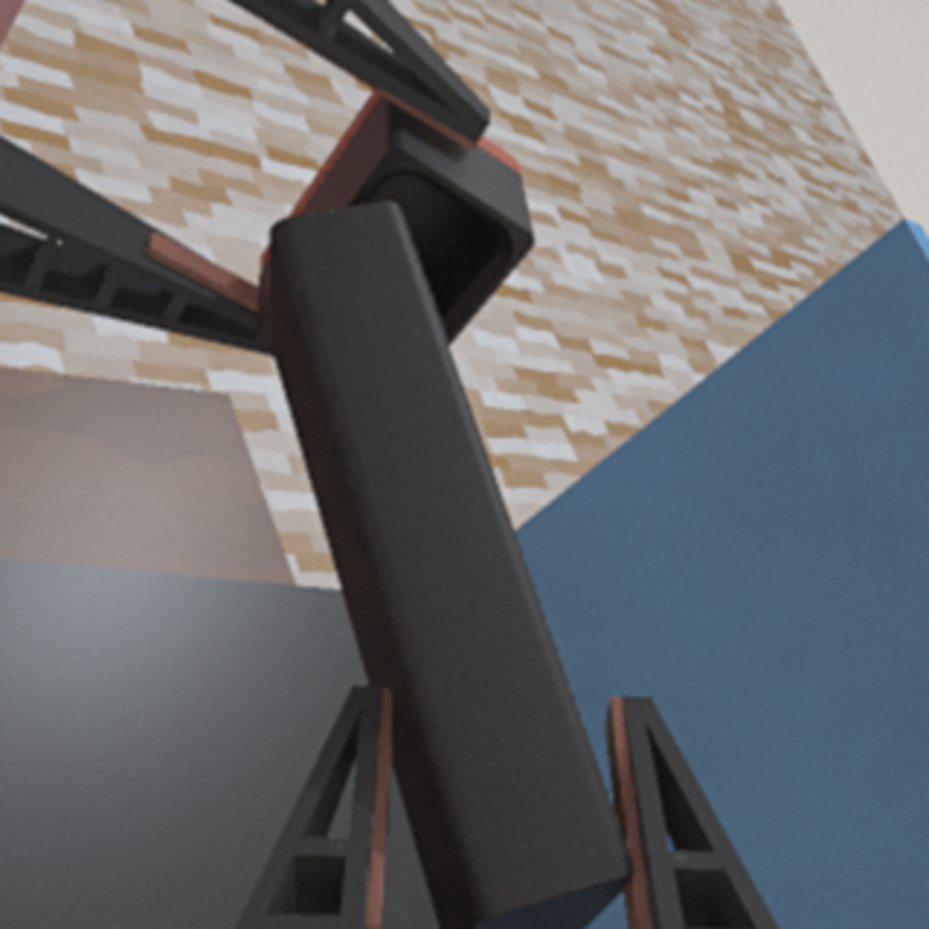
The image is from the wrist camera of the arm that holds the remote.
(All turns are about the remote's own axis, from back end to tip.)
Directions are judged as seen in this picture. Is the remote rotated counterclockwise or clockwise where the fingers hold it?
clockwise
